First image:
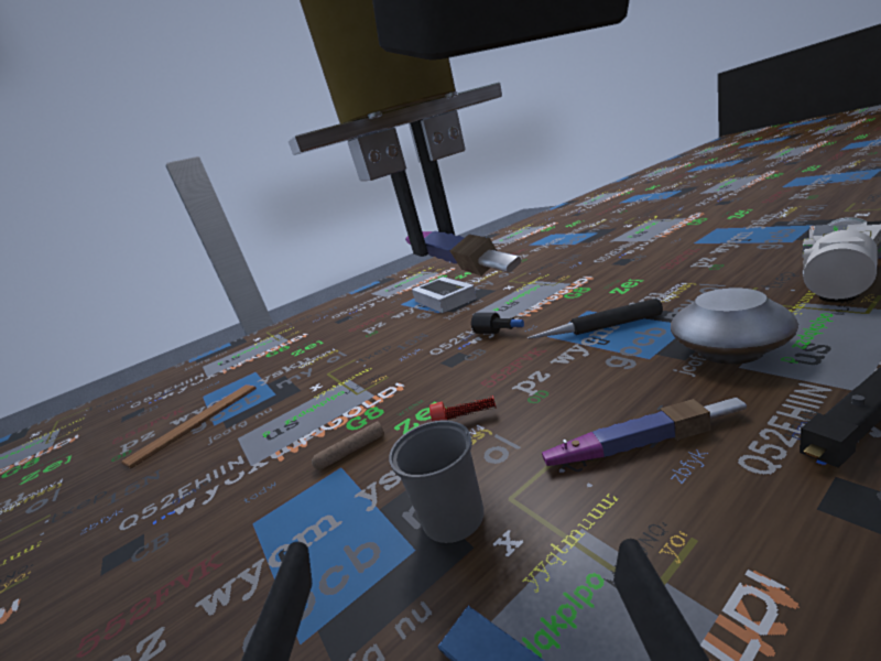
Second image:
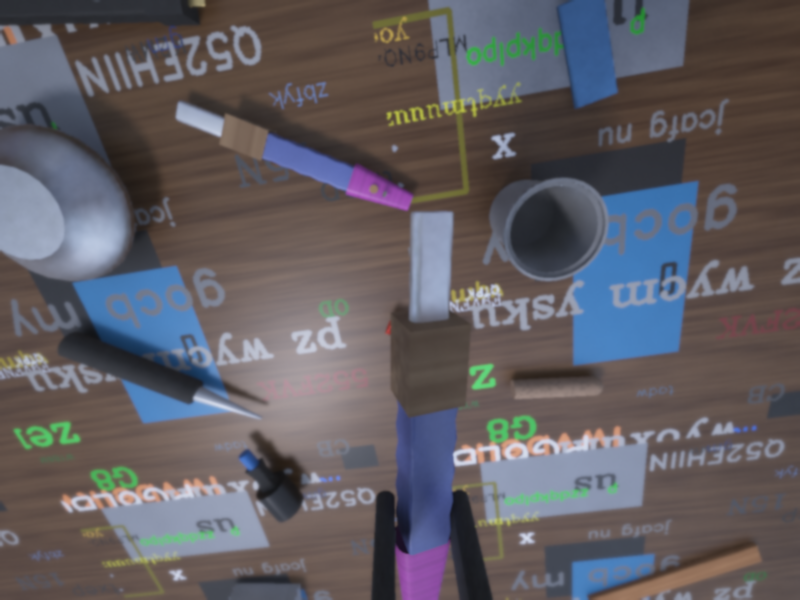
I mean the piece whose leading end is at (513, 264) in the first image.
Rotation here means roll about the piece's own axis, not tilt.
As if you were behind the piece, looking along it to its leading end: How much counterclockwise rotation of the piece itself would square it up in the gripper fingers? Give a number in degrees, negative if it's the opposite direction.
19
